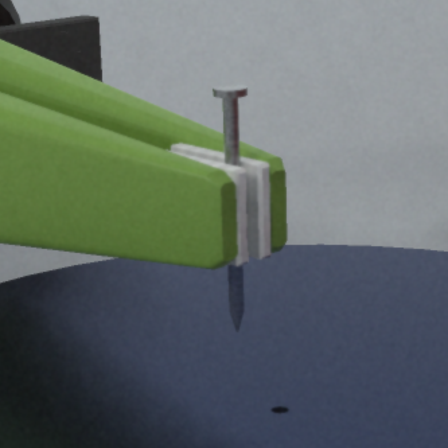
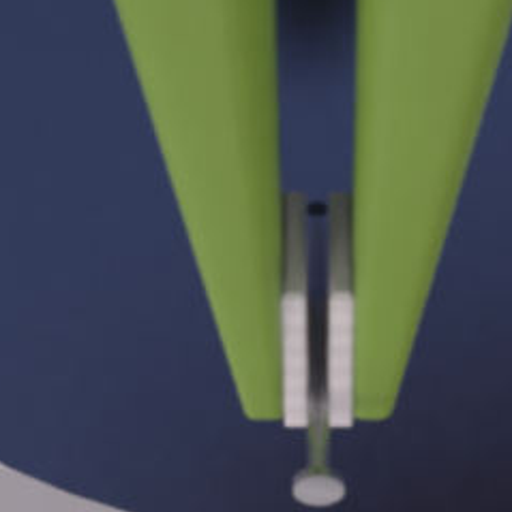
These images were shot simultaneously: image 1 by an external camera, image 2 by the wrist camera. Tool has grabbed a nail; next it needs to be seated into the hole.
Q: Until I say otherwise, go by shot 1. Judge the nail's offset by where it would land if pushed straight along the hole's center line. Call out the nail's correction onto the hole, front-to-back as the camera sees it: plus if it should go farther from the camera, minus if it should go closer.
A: -6.3 mm
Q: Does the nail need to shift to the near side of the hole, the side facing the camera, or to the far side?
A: near
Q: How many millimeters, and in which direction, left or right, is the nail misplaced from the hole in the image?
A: 5.9 mm, left
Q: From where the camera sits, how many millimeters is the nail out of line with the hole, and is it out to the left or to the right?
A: 5.9 mm, to the left
